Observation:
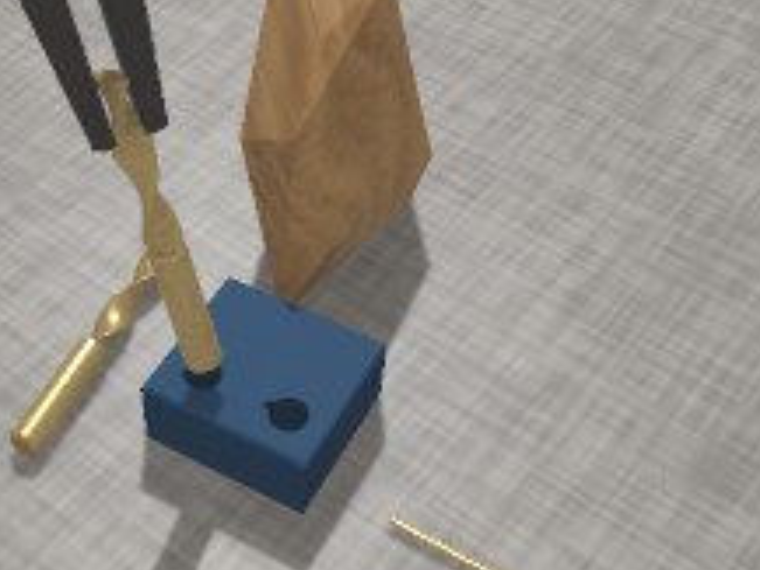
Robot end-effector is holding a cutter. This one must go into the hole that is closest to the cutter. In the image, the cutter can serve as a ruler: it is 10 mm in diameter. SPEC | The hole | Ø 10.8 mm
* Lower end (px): (205, 361)
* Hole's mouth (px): (202, 373)
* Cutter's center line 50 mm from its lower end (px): (155, 214)
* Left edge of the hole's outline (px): (182, 374)
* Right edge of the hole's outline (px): (222, 372)
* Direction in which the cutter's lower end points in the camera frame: [0.24, 0.70, 0.67]
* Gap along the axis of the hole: 8.0 mm
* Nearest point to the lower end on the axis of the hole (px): (201, 355)
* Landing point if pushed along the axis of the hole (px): (205, 379)
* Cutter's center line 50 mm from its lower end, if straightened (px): (198, 229)
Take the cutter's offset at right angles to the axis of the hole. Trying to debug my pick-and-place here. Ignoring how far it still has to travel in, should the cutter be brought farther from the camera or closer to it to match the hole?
Farther
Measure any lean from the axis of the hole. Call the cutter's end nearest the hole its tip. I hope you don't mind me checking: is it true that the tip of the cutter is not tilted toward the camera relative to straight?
No
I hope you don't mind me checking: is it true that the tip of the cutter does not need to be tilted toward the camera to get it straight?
Yes
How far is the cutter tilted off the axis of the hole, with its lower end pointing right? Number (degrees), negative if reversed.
12
